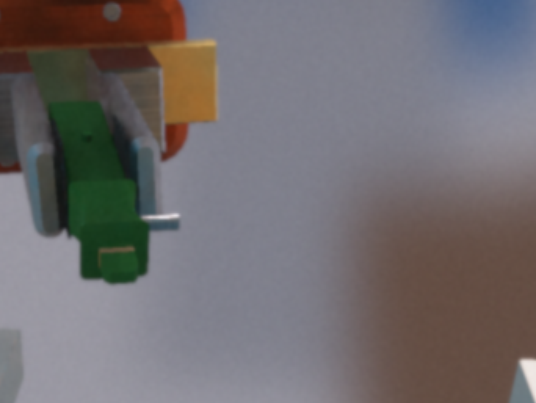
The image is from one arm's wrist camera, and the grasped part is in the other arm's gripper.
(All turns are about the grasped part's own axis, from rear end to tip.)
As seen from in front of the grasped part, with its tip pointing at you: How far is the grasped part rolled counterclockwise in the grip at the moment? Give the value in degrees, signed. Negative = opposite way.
-2.5
